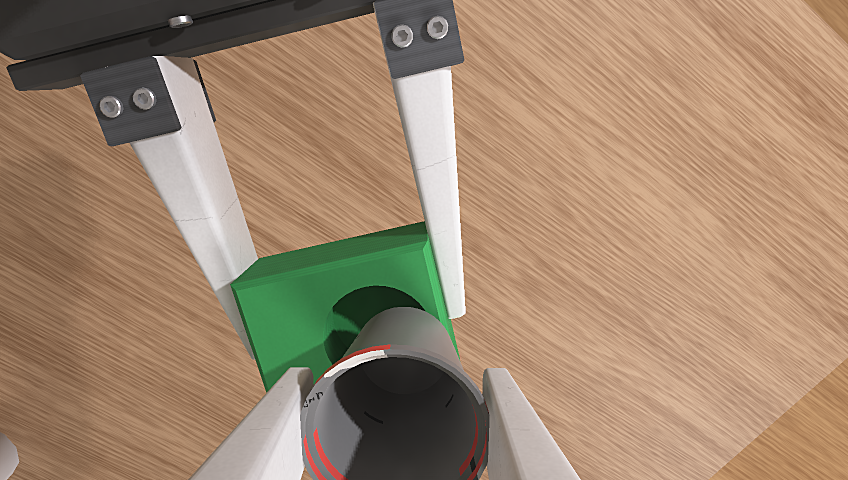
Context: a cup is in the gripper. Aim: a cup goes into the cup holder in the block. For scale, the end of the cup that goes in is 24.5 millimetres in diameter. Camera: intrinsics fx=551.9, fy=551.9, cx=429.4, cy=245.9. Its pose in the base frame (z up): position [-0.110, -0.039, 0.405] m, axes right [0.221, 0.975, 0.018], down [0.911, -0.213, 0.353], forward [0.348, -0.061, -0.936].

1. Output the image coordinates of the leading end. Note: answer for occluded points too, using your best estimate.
(404, 352)
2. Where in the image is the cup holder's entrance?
(378, 338)
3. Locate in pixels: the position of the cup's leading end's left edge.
(356, 345)
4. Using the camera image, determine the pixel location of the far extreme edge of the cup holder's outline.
(371, 387)
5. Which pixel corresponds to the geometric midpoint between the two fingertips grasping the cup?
(398, 400)
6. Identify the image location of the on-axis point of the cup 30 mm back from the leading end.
(397, 416)
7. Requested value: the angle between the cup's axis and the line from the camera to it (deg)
25 deg
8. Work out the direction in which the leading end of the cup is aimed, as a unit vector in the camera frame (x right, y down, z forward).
[0.00, -0.25, 0.97]
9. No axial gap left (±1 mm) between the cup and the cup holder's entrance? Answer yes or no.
yes
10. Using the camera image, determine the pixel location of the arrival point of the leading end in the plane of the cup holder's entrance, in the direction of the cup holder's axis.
(404, 351)
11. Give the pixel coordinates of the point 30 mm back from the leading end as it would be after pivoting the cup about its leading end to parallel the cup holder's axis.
(398, 416)
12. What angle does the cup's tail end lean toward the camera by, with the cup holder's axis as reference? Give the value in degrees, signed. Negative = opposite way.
0
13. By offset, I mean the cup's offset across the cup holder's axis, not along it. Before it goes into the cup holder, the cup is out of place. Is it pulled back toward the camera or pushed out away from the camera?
Pushed out
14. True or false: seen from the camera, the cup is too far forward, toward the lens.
False
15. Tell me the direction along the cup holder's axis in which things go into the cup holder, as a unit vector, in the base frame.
[0.11, -0.01, -0.99]
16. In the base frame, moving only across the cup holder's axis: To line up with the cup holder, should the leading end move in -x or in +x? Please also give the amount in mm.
-x, 5.1 mm
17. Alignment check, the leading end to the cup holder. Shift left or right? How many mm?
left, 7.0 mm
